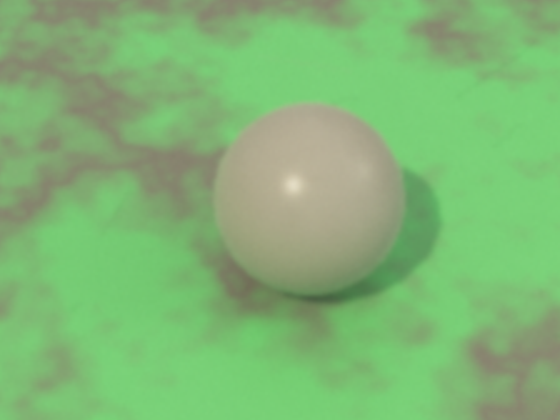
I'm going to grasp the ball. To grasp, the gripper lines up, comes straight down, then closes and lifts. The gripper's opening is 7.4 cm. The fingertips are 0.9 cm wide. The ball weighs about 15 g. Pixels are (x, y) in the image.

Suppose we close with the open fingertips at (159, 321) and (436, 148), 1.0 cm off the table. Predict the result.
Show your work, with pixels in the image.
Way in: clear.
The fingers overlap it by 2.6 cm from their tips.
Width at the pads: 3.6 cm
Once gripped, the pads press on it head-on.
Weight: about 15 g
Center of mass: (309, 198), 0.0 cm horizontally from the middle of where it's gripped
The pads can hold that.
Answer: It's held firmly, and lifts cleanly.
